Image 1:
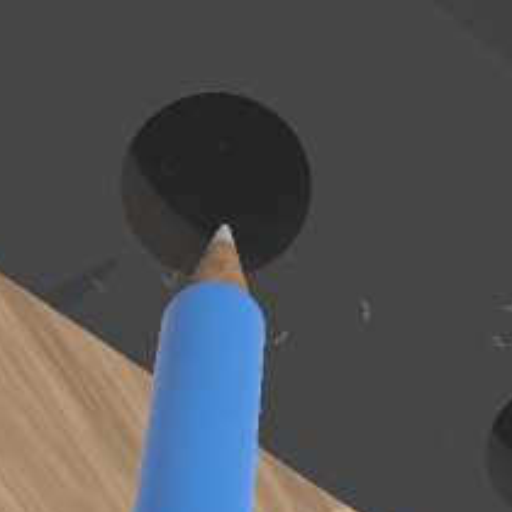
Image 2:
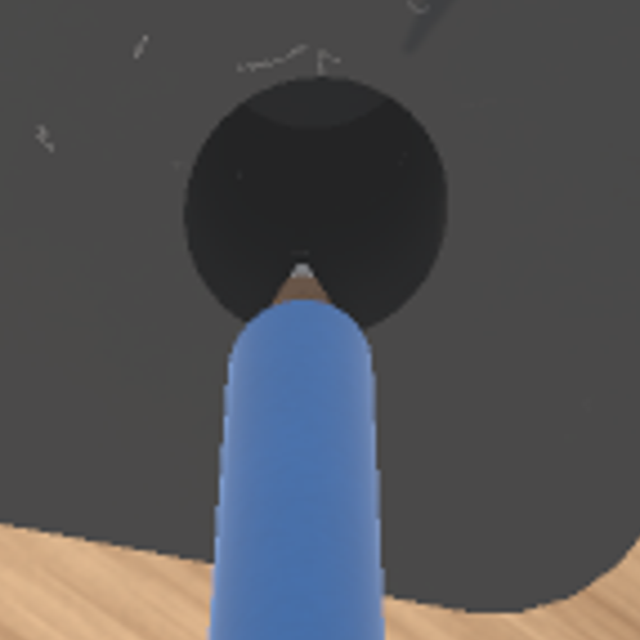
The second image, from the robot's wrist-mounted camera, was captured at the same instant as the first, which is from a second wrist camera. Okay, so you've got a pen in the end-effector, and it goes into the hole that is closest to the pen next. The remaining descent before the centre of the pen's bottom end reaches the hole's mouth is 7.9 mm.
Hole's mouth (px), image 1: (215, 189)
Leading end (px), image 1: (224, 228)
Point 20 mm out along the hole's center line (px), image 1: (199, 313)
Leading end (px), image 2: (301, 270)
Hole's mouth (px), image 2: (316, 208)
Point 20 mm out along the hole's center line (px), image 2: (317, 330)
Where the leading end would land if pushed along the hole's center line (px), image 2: (302, 225)
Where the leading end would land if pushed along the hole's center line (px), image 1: (229, 182)

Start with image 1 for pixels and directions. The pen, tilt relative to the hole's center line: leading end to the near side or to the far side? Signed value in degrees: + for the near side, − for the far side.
0

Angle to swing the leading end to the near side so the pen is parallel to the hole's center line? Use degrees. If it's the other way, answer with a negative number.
0

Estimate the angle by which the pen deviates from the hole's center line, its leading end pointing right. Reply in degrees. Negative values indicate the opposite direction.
0

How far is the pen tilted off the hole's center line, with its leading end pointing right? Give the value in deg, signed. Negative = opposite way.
0

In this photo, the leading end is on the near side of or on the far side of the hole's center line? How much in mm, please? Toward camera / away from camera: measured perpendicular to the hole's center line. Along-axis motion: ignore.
0.6 mm to the near side

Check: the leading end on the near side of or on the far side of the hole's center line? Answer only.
Near side

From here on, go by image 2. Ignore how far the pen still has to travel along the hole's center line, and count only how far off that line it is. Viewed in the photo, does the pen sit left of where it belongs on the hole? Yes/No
Yes

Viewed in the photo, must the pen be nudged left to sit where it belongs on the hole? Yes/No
No
